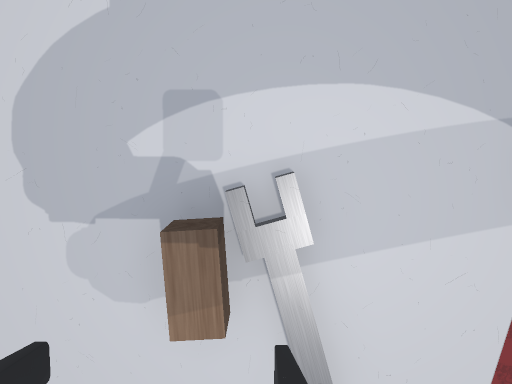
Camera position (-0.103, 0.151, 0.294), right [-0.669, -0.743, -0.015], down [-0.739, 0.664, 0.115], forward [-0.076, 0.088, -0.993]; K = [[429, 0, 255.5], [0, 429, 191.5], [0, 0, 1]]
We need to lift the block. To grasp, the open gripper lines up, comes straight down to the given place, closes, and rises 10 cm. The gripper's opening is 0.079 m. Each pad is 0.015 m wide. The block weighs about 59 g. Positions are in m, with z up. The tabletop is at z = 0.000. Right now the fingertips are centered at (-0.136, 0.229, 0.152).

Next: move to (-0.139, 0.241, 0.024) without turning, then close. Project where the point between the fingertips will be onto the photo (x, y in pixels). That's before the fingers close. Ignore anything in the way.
(197, 276)

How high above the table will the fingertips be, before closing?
0.024 m

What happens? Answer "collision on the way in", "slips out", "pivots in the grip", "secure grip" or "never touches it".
secure grip

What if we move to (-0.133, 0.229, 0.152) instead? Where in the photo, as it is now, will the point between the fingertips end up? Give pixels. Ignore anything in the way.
(155, 354)

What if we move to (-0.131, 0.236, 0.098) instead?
(169, 307)

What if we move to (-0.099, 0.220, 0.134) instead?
(123, 255)

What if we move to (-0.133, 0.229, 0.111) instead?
(177, 309)

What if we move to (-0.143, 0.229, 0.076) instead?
(204, 297)

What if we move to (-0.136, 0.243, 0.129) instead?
(149, 355)

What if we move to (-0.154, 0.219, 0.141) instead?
(219, 365)
